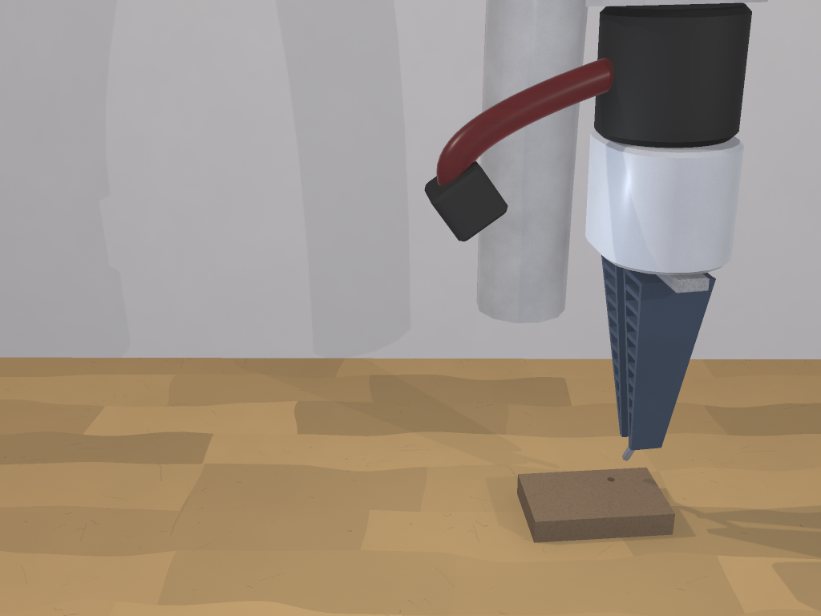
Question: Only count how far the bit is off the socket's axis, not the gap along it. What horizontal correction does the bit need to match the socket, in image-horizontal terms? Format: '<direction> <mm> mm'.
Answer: left 6.6 mm
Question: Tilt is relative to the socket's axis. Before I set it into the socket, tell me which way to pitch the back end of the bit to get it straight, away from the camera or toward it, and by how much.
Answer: Away from the camera by 33.0°
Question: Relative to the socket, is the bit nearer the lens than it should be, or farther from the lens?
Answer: Farther
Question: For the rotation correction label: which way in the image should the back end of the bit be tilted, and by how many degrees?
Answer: Left, 12.0°
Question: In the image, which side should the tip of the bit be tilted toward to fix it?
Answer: Right
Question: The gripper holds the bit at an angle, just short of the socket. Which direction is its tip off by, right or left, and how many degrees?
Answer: Left, 12.0 degrees
